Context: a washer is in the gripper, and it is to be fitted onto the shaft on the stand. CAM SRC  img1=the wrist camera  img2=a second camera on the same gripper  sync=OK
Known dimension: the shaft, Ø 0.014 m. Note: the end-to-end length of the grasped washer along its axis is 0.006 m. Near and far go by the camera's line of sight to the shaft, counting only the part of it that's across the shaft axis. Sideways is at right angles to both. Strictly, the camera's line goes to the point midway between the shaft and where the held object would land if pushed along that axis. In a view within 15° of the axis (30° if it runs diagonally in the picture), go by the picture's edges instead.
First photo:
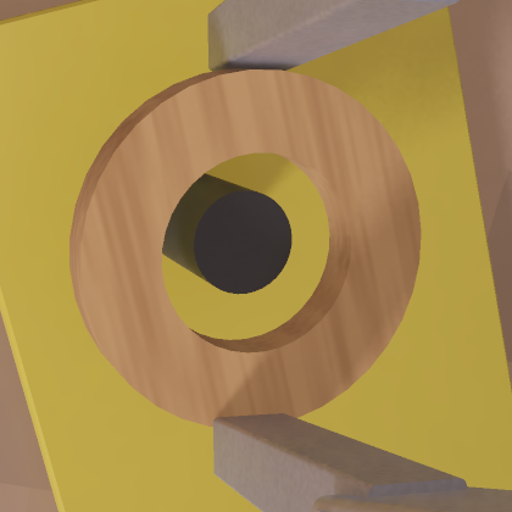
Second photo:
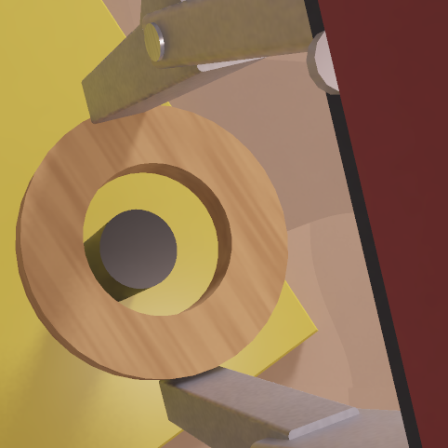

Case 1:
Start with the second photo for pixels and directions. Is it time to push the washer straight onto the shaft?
Yes. It's lined up and straight, so guide it straight on.
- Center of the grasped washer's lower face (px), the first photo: [240, 245]
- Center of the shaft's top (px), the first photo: [243, 242]
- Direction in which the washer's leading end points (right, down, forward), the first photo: [-0.31, -0.18, 0.93]
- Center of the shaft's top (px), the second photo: [138, 248]
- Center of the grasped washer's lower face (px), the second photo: [148, 245]
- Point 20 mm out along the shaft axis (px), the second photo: [174, 226]
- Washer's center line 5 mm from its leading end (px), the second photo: [156, 239]
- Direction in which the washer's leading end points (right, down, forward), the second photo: [-0.22, 0.17, 0.96]
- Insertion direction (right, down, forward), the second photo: [-0.22, 0.16, 0.96]
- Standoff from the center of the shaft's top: 1.9 mm
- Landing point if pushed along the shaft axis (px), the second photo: [144, 247]
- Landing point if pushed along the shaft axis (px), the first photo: [235, 242]
